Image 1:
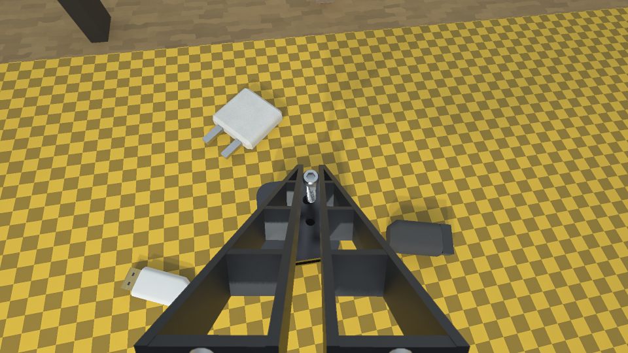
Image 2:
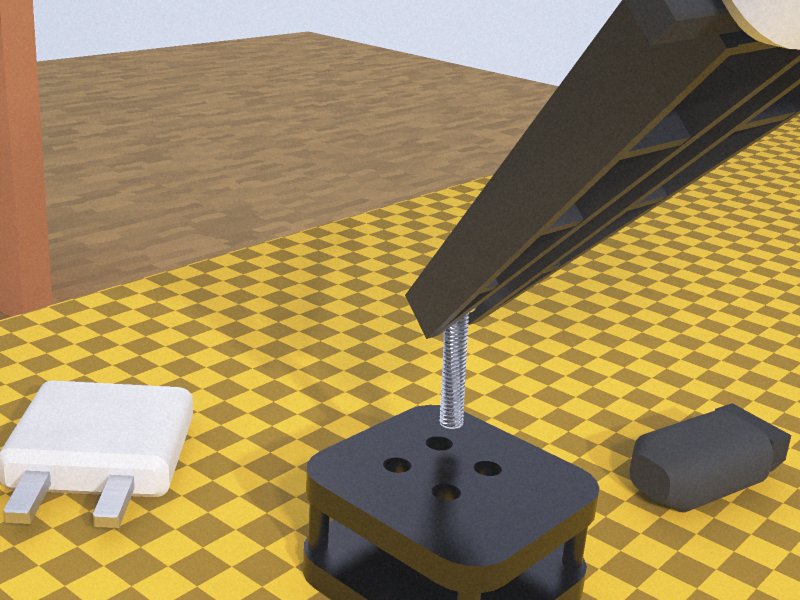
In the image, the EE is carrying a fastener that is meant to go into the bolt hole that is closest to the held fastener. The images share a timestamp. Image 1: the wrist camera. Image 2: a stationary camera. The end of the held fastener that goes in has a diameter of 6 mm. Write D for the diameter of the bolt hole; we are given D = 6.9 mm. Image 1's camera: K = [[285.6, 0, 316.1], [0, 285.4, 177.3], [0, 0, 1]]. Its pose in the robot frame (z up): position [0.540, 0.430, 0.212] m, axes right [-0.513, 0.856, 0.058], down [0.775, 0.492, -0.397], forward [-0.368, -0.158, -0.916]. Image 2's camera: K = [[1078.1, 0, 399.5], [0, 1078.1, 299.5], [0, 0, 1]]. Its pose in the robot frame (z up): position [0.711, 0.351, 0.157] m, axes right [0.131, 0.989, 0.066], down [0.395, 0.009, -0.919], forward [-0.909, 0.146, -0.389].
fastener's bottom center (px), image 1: [311, 198]
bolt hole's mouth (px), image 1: [307, 199]
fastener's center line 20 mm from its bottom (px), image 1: [311, 187]
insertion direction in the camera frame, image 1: [-0.06, 0.40, 0.92]
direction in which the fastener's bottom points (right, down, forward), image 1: [-0.01, 0.40, 0.91]
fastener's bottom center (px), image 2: [451, 423]
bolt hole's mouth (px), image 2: [439, 443]
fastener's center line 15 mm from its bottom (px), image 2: [453, 370]
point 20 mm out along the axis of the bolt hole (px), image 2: [445, 371]
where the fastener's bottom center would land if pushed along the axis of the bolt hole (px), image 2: [449, 442]
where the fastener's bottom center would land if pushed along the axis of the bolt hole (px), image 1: [310, 201]
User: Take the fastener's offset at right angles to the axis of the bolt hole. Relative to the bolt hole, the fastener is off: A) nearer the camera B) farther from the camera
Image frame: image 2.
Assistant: B
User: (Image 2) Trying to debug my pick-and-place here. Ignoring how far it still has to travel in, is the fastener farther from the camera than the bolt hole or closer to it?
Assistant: Farther
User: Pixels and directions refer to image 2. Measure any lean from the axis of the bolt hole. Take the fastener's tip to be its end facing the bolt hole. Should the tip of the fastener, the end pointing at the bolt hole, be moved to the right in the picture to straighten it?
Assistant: No
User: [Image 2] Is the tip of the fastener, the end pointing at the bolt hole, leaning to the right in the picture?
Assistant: Yes
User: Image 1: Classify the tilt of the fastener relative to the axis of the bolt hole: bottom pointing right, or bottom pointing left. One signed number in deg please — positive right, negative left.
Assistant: 2.8
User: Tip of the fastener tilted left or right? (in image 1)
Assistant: Right
